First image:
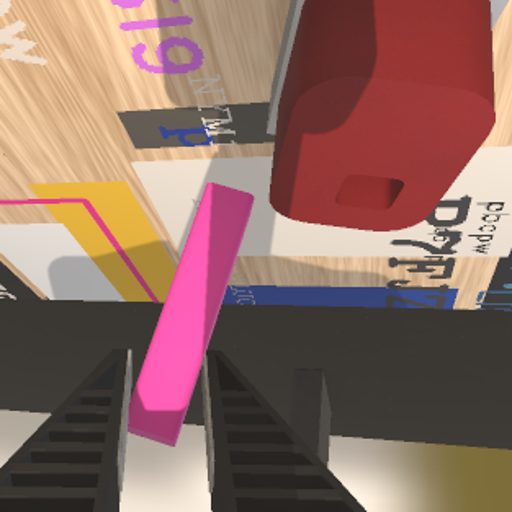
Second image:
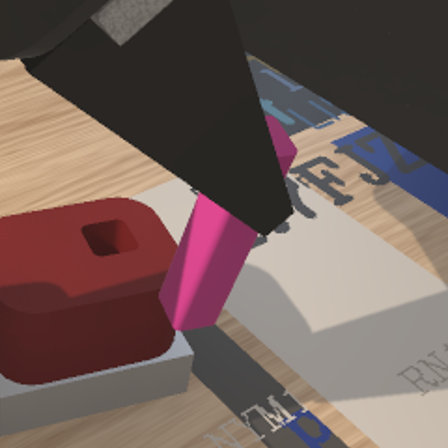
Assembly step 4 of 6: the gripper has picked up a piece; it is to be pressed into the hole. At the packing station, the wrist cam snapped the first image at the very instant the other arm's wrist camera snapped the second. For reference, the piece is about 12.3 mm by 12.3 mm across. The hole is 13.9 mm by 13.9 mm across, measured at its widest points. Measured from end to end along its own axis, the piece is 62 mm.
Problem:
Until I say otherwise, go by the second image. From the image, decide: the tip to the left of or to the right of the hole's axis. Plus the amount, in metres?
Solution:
Right, 0.0232 m
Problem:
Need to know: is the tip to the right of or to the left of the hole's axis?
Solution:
Right
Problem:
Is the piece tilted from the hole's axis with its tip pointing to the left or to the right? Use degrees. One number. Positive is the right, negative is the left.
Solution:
-8
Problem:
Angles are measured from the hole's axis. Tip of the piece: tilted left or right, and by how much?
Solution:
Left by 8°
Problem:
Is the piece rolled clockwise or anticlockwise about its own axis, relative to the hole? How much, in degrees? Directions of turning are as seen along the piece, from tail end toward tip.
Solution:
0 degrees
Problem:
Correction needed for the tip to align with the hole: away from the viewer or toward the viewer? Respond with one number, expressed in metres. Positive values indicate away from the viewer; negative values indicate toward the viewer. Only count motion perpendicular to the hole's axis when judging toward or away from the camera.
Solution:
0.0245
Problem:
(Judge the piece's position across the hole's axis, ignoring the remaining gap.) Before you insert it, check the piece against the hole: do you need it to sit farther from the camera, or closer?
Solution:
Farther
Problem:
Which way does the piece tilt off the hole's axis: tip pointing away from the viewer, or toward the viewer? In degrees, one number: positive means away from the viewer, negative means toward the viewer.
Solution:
7
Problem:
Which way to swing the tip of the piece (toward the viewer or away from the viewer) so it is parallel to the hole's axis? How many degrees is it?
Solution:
Toward, 7 degrees
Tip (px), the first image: [228, 199]
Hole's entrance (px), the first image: [368, 192]
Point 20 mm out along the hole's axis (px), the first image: [365, 267]
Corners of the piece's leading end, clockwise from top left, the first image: [206, 180], [255, 194], [249, 217], [204, 204]
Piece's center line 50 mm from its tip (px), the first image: [166, 384]
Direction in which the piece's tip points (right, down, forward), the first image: [0.31, -0.91, 0.28]
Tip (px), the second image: [187, 308]
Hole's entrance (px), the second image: [109, 237]
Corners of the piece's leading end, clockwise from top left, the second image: [156, 292], [198, 285], [218, 324], [174, 332]
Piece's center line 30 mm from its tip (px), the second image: [219, 234]
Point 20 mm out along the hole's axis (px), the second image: [115, 182]
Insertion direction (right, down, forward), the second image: [-0.03, 0.83, 0.56]
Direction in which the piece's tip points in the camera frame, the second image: [-0.14, 0.73, 0.67]
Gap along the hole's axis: 0.0015 m
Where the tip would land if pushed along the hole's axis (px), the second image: [186, 312]
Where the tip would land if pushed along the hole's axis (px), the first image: [229, 194]
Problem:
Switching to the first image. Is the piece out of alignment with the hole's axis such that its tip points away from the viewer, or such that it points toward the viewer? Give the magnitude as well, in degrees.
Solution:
Toward, 2 degrees
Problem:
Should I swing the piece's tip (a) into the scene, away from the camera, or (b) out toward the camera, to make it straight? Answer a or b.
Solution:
a
